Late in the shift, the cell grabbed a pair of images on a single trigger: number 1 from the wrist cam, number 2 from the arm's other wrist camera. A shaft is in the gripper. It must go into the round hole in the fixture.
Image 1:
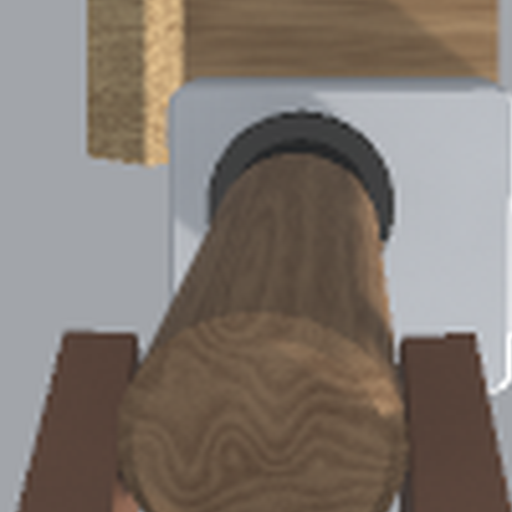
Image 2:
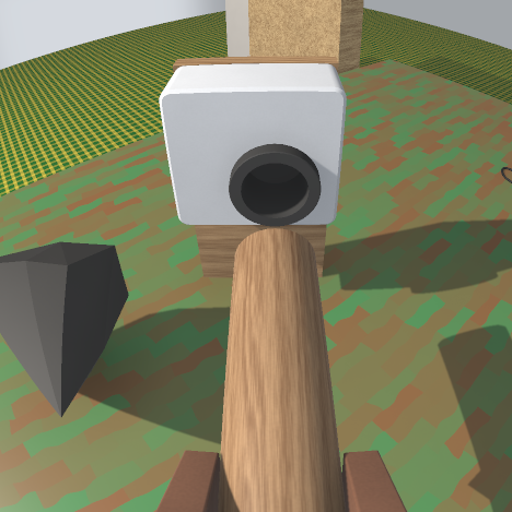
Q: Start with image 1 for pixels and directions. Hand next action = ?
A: Tilt the shaft's tail end 2° toward the top of the picture, pivoting on its tip. Move the shaft 2.0 mm toward the bottom of the picture. Then push it straight in.
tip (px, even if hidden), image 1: (296, 230)
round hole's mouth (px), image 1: (300, 207)
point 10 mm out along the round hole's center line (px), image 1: (299, 215)
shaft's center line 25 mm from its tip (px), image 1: (291, 265)
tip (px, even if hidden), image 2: (274, 255)
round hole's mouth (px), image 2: (274, 191)
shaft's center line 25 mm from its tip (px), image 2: (276, 308)
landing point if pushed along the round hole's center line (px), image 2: (275, 195)
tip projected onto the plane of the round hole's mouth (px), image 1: (300, 198)
